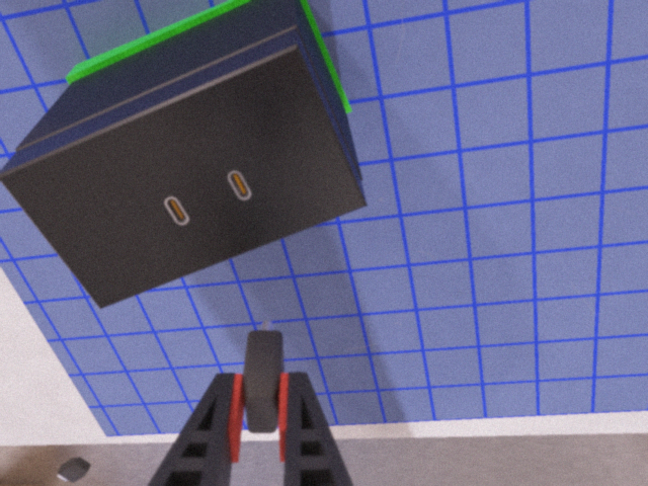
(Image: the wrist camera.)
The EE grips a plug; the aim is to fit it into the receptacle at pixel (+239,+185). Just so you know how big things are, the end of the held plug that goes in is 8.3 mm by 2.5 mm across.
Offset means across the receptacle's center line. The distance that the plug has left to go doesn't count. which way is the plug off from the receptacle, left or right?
right
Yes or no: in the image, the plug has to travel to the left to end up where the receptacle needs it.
Yes
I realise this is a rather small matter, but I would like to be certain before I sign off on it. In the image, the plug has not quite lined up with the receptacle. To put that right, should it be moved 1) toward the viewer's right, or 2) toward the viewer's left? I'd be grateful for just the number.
2
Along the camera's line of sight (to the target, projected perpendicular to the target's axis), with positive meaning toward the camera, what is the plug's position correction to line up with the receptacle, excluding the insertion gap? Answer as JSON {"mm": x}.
{"mm": 14.7}
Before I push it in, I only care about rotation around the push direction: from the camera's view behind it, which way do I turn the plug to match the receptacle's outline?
Counterclockwise
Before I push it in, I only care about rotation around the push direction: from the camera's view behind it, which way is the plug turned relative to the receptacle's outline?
Clockwise
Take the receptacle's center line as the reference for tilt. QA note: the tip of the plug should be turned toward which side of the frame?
Left
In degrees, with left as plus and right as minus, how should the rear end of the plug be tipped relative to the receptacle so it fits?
-2°
